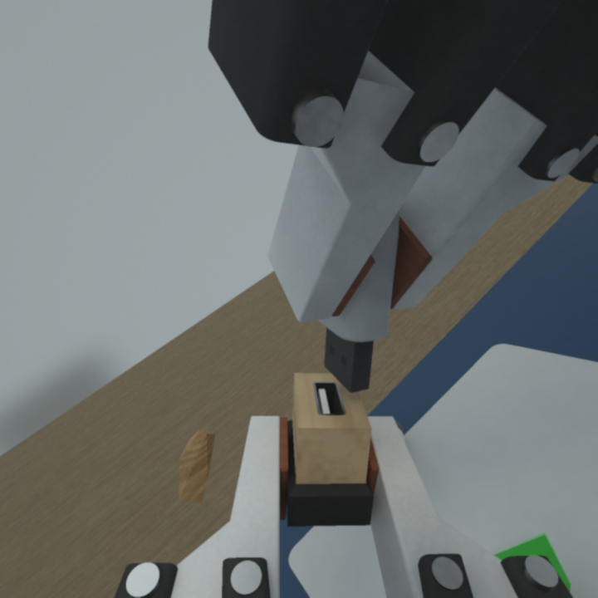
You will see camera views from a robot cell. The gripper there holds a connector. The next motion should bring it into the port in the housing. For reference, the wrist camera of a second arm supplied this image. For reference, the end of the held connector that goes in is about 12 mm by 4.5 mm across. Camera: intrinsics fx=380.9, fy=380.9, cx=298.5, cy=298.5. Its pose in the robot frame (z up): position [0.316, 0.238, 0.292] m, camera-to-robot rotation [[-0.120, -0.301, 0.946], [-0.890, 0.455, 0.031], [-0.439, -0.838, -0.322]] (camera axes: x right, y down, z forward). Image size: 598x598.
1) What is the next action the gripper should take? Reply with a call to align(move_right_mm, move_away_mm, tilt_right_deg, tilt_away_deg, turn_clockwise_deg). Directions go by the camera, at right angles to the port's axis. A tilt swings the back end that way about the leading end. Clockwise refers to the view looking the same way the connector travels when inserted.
align(-3.3, -0.8, 0, 0, 20)

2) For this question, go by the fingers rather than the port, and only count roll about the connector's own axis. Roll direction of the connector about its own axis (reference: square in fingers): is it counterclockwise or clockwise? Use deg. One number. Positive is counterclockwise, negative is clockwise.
-7

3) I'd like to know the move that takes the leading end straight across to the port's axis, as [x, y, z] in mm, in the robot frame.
[0.0, 3.0, 1.6]

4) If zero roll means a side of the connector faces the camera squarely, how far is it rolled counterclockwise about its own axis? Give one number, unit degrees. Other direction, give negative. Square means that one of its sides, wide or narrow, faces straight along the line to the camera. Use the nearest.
32

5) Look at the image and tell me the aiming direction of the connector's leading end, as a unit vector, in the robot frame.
[0.00, 0.47, -0.88]

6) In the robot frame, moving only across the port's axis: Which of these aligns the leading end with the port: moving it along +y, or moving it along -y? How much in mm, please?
+y, 3.0 mm
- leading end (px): (345, 377)
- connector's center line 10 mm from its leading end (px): (348, 334)
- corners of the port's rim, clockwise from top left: (314, 382), (335, 383), (343, 413), (320, 413)
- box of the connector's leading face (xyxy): [323, 363, 369, 393]
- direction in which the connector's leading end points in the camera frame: [-0.03, 0.95, 0.30]
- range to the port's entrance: 8.6 cm
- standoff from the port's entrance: 4.7 mm
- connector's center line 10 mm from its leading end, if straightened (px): (348, 334)
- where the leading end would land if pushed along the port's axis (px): (343, 396)
